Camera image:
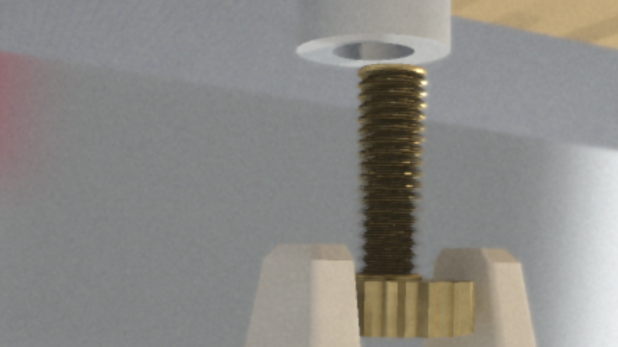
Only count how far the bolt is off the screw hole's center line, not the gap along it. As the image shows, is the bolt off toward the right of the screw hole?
Yes

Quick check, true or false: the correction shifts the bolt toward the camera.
False
